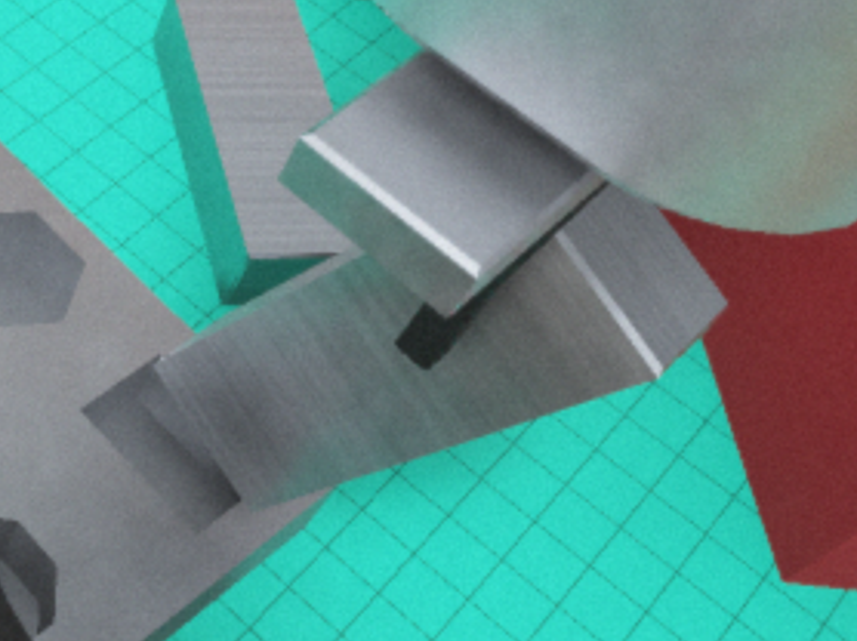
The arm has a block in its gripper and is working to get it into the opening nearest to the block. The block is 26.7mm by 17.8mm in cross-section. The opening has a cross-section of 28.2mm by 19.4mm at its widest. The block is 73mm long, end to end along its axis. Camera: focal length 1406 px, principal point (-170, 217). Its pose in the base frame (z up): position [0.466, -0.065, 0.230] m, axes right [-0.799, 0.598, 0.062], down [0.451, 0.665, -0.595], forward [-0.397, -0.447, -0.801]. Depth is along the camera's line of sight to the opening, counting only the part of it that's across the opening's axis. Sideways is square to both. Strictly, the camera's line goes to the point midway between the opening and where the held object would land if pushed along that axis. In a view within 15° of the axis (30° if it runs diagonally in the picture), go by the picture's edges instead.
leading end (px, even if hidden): (234, 412)
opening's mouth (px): (176, 441)
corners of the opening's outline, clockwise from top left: (79, 409), (158, 354), (276, 473), (196, 535)
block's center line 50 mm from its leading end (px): (473, 308)
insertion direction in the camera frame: [-0.06, 0.59, 0.80]
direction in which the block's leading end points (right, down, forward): [-0.37, 0.38, 0.85]
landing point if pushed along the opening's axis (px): (202, 465)
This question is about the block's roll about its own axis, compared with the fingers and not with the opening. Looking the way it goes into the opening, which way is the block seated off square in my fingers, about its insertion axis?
Clockwise
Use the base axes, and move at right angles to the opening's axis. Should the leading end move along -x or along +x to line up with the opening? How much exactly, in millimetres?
+x, 0.3 mm
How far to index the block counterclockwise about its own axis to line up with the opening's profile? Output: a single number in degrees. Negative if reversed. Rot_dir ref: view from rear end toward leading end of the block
-1
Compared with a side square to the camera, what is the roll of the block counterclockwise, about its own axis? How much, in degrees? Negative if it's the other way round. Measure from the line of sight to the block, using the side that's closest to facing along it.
10
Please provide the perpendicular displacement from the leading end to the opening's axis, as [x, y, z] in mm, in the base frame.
[0.3, -5.8, 0.0]
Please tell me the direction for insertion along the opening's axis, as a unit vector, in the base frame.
[0.00, 0.00, -1.00]
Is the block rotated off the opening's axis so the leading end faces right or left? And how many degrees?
left, 22 degrees
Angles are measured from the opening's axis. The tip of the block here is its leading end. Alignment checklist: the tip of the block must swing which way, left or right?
right
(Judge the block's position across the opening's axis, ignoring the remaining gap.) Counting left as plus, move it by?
5.6 mm
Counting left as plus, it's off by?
-5.6 mm
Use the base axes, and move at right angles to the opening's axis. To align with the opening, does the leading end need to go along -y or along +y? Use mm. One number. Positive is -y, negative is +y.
5.8
